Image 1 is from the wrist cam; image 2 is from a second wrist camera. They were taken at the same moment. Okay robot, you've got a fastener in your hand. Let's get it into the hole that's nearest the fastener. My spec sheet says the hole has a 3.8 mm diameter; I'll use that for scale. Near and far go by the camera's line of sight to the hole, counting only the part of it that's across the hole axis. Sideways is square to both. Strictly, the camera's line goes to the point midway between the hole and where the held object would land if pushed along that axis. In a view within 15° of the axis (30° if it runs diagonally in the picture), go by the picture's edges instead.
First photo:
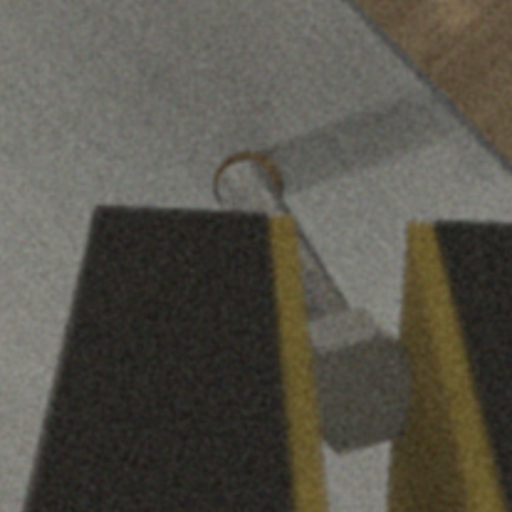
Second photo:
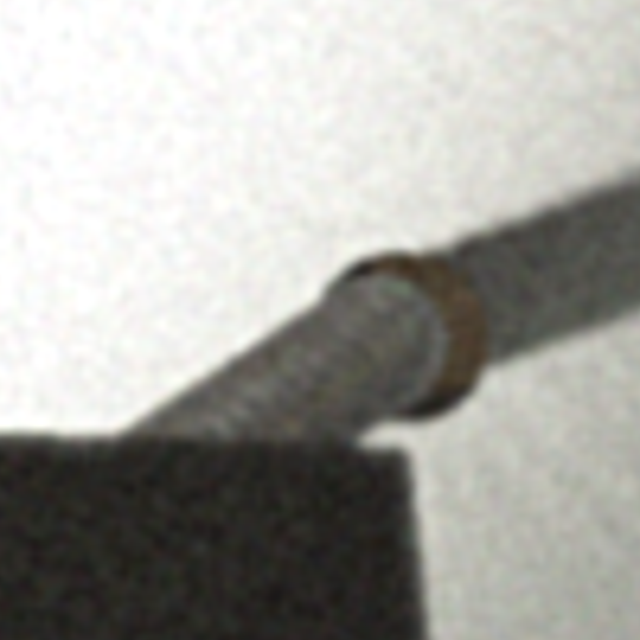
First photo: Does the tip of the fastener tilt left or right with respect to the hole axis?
Left
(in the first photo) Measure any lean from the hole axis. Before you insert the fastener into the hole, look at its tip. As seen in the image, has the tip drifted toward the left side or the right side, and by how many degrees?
The left side, 8 degrees
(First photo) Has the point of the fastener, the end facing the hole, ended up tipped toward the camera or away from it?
Away from it
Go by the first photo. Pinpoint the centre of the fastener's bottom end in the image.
[243, 186]
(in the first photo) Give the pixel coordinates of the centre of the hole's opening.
[248, 185]
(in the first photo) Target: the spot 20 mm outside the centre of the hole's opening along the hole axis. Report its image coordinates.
[270, 366]
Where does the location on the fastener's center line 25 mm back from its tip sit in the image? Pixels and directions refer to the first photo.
[353, 384]
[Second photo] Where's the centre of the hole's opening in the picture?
[400, 338]
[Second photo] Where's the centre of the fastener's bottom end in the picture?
[377, 342]
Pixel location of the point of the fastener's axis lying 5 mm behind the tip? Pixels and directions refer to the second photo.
[262, 422]
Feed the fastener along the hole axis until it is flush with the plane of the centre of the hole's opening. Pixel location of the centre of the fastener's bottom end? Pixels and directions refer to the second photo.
[386, 335]
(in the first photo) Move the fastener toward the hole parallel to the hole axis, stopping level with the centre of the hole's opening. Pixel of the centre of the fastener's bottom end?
[243, 184]
